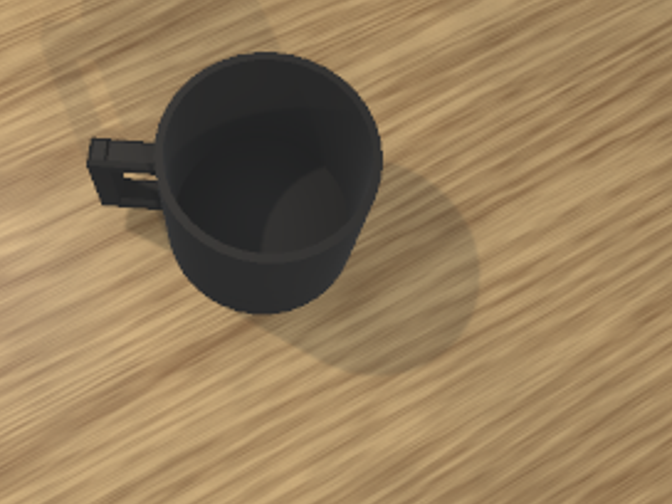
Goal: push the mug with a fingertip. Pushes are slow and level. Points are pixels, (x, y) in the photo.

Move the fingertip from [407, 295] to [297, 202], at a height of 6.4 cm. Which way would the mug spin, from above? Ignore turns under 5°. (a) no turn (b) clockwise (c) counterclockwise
a
